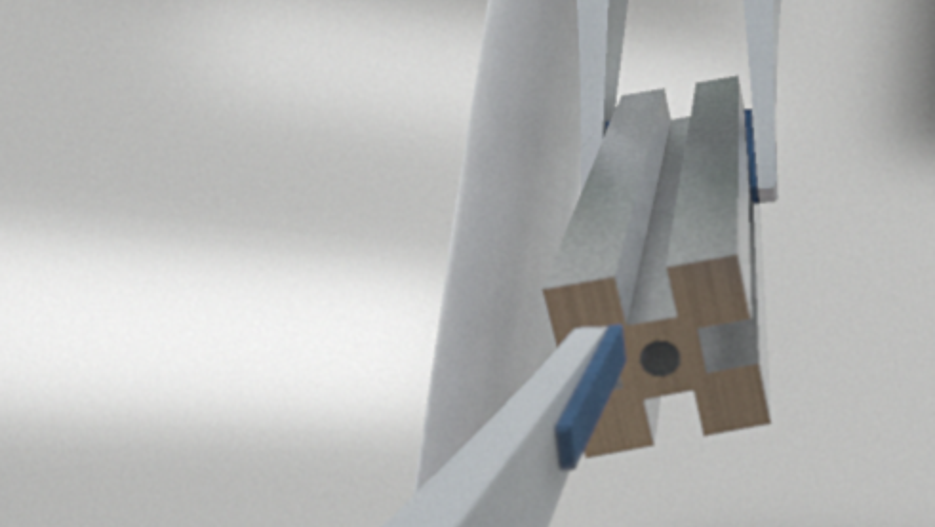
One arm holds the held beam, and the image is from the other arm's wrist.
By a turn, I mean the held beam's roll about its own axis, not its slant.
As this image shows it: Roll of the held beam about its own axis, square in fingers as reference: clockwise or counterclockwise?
counterclockwise

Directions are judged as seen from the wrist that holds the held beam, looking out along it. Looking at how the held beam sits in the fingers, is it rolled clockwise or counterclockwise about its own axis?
clockwise

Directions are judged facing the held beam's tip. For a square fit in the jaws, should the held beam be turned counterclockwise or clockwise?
clockwise

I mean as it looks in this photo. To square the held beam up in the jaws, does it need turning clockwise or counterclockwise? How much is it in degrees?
clockwise, 5°
